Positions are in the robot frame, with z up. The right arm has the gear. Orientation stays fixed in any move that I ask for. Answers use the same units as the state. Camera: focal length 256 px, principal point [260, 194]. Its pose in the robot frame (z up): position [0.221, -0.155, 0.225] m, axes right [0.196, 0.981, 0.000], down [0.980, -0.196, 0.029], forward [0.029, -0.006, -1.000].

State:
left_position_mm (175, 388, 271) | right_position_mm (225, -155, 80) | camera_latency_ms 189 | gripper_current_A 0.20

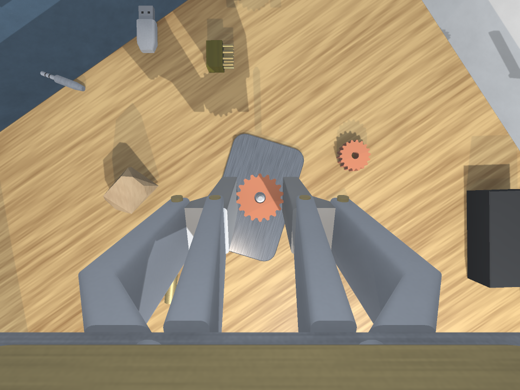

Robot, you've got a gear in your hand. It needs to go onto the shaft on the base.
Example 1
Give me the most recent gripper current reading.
0.20 A

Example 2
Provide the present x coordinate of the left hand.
175

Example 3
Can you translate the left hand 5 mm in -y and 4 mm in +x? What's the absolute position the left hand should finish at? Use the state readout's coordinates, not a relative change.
(179, 383, 271)
